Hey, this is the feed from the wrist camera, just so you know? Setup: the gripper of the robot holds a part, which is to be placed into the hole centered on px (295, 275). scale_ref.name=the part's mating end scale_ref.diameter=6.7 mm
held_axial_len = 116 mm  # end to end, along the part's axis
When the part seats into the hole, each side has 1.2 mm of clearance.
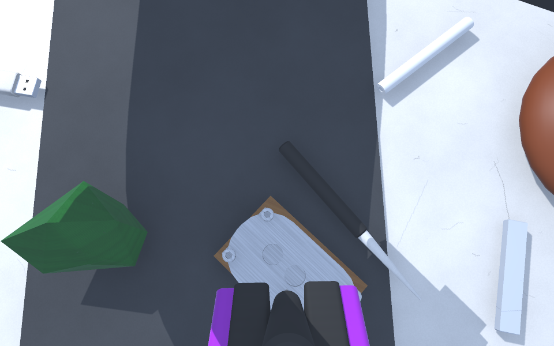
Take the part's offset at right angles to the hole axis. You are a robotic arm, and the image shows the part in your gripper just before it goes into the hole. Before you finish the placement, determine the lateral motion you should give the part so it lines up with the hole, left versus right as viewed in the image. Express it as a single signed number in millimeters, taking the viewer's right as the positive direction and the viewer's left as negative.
+3.6 mm
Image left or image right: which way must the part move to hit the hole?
Image right
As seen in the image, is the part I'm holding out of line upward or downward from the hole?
downward
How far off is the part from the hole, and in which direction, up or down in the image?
6.3 mm down
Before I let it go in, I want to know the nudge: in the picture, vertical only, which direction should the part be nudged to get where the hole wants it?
Up
